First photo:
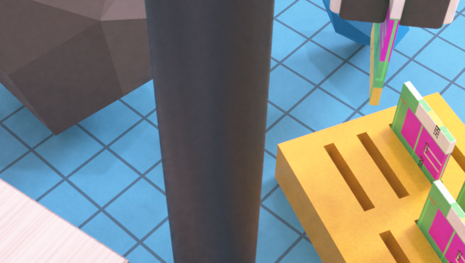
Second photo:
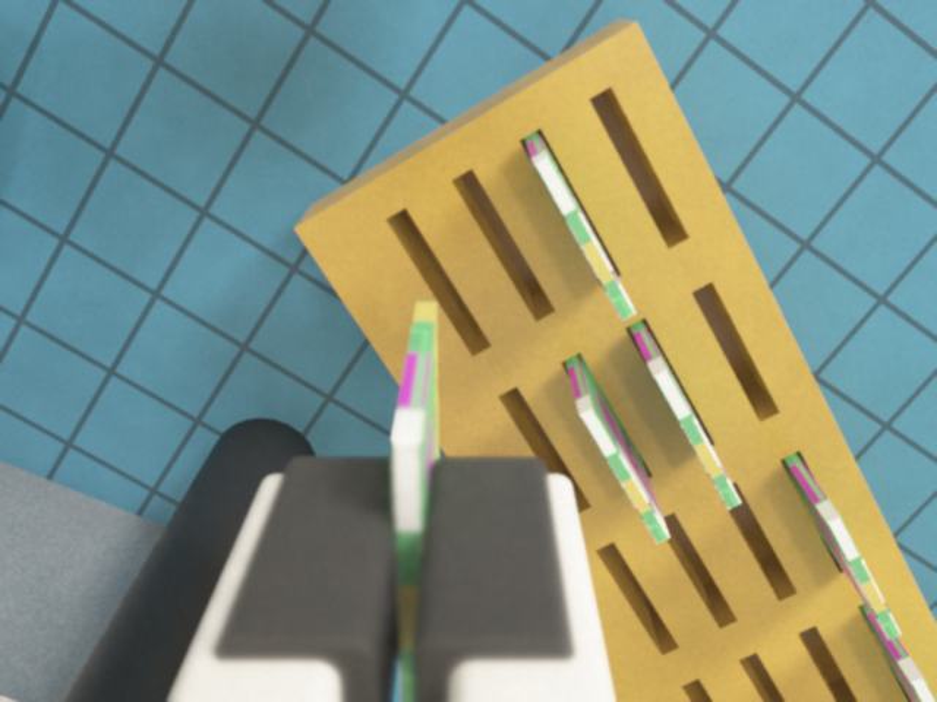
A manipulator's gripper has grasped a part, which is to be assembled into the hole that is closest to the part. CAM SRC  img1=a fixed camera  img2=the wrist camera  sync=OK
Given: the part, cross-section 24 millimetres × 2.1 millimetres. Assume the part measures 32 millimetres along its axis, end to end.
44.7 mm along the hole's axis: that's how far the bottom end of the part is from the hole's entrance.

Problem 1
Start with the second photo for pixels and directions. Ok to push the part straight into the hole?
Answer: No. Twist the part 31° counterclockwise, as seen from its tail end. Then guide it straight in.
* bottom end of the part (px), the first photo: (374, 69)
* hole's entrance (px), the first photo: (348, 175)
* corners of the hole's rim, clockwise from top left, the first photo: (323, 146), (333, 142), (375, 207), (364, 211)
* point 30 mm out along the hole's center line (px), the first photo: (364, 108)
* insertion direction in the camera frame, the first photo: [-0.01, 0.63, 0.77]
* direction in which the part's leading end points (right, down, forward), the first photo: [-0.01, 0.63, 0.77]
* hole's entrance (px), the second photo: (440, 284)
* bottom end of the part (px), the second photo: (428, 408)
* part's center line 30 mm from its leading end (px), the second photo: (411, 568)
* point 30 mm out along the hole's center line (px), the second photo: (432, 355)
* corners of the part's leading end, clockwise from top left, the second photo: (416, 301), (436, 301), (439, 505), (421, 505)
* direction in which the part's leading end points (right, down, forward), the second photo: [0.00, -0.36, 0.93]
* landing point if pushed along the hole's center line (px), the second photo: (441, 286)
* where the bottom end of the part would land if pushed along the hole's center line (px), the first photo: (349, 176)
